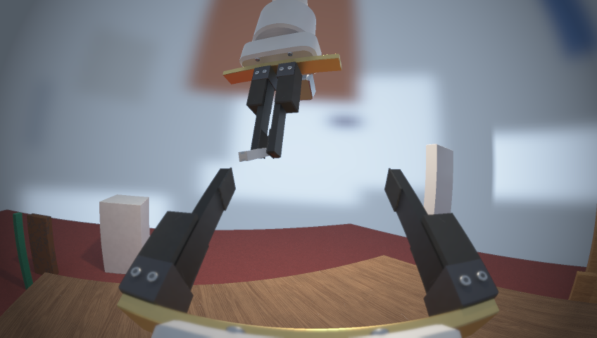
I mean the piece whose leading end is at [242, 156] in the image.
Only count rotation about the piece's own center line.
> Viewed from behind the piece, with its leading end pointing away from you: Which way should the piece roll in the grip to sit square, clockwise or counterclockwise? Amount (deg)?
Counterclockwise, 4 degrees
